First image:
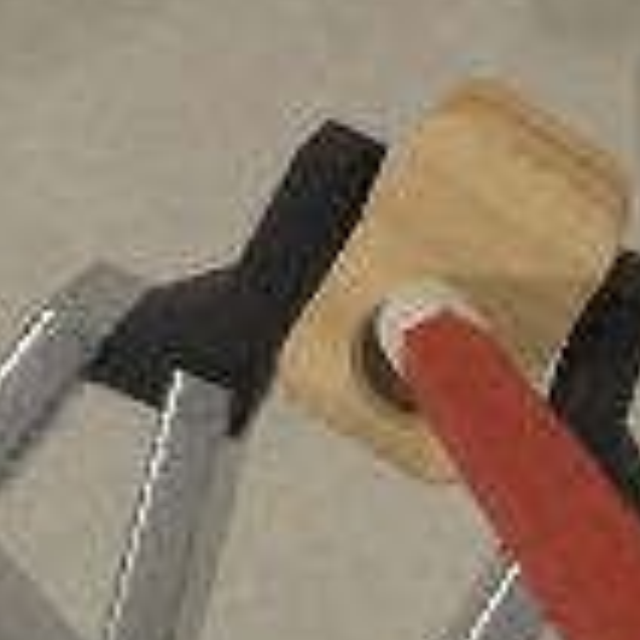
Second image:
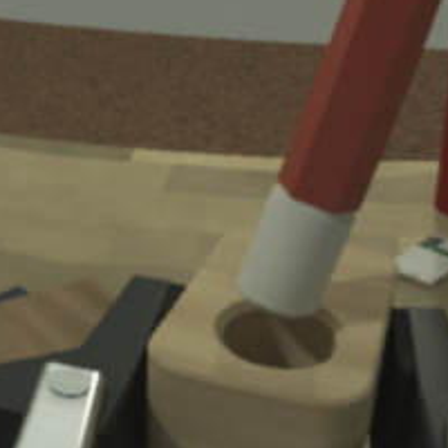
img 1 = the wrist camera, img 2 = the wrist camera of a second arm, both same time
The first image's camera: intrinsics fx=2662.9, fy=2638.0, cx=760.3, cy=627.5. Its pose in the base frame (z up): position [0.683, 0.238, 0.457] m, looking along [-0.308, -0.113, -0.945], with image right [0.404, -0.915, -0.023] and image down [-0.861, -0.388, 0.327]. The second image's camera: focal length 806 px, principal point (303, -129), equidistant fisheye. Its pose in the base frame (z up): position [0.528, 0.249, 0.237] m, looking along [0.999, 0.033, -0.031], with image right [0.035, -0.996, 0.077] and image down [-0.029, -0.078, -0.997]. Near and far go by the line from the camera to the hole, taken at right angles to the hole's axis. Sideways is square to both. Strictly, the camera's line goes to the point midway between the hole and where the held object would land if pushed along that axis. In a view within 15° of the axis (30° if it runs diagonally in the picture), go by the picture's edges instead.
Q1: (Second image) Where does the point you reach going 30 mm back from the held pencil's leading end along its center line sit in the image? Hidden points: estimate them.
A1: (367, 68)
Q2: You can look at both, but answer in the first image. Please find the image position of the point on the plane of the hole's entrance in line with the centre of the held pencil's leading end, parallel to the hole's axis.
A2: (425, 321)
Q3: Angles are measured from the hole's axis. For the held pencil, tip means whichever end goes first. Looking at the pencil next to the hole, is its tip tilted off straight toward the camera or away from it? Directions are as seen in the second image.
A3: Its tip is tilted off toward the camera.
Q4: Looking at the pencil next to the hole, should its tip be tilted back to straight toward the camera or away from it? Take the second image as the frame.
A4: Its tip should be tilted back away from the camera.
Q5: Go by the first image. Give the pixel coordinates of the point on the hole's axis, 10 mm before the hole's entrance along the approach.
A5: (409, 384)
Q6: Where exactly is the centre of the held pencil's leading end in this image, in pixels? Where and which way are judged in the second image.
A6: (274, 299)
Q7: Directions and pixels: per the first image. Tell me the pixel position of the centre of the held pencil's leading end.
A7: (424, 324)
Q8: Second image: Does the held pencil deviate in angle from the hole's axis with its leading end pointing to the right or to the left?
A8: left
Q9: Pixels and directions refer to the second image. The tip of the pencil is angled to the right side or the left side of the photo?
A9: It is angled to the left side.
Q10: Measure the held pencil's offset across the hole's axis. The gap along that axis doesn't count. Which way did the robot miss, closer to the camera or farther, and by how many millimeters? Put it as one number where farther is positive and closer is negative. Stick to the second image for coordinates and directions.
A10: +4.2 mm
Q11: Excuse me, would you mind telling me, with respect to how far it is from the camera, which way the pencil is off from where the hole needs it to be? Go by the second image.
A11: Too far from the camera
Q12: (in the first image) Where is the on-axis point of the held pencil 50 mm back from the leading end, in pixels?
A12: (511, 449)
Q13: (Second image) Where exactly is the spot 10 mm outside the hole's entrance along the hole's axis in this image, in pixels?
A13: (289, 257)
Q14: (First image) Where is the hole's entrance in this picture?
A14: (421, 360)
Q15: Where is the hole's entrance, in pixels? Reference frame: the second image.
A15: (280, 330)
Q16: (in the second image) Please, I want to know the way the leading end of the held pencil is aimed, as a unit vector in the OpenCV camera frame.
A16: [-0.35, 0.94, -0.07]
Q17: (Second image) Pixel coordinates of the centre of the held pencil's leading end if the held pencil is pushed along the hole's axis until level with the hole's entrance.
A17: (273, 310)
